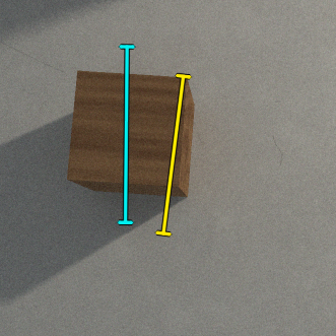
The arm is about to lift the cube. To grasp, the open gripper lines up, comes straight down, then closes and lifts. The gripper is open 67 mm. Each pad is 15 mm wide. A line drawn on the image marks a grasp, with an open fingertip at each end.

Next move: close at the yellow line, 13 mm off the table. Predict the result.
It's held firmly, and lifts cleanly.
